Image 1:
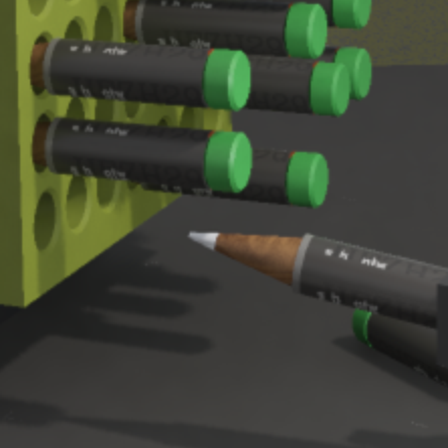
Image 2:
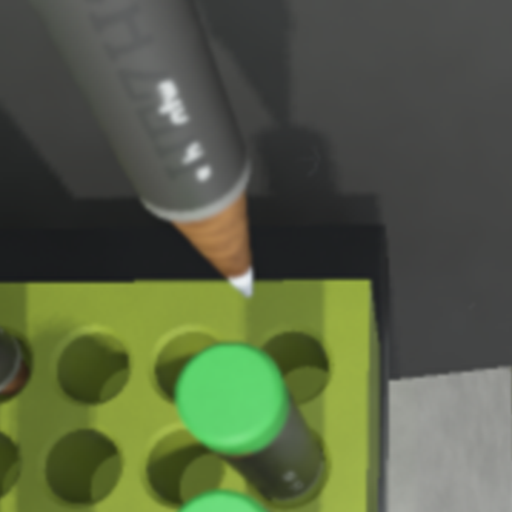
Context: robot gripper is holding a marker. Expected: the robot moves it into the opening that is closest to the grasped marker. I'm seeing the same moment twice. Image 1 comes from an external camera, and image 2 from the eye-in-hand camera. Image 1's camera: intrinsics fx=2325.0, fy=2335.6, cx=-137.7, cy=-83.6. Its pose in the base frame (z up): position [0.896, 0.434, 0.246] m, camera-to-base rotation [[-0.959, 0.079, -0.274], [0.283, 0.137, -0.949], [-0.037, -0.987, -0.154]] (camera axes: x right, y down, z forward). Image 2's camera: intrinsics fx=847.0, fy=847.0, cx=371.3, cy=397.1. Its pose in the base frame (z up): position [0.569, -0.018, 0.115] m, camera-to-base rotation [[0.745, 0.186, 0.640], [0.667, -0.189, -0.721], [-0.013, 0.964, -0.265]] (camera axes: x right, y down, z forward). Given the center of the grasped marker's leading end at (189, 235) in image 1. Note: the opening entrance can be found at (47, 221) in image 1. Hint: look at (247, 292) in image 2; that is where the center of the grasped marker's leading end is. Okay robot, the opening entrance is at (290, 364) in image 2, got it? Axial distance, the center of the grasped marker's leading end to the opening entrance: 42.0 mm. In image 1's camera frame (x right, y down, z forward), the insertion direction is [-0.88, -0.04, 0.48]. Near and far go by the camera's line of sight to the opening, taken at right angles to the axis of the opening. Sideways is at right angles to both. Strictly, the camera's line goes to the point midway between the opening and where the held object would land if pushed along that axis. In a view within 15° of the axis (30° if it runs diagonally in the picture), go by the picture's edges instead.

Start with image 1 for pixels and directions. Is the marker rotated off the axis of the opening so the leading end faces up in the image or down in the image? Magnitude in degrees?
up, 8 deg
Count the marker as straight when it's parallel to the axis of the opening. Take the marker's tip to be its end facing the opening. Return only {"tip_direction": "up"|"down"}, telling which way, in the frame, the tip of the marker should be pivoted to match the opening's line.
{"tip_direction": "down"}
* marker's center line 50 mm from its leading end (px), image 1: (369, 280)
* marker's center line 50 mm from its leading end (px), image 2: (146, 70)
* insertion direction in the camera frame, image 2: [0.05, 0.27, 0.96]
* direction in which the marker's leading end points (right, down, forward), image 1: [-0.90, -0.19, 0.40]
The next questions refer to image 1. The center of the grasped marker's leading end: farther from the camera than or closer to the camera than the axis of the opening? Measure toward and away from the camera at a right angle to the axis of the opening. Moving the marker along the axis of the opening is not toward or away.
farther
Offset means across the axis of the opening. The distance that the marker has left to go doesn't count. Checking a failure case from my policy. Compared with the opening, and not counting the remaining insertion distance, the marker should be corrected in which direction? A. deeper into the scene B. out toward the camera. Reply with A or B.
B
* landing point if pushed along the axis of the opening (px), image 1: (49, 219)
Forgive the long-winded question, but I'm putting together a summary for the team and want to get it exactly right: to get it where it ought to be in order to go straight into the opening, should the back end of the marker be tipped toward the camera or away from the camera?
Toward
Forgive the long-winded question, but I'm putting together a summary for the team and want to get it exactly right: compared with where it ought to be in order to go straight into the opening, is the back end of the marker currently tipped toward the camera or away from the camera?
Away
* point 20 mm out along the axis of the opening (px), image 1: (113, 228)
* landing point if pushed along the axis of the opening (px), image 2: (285, 365)
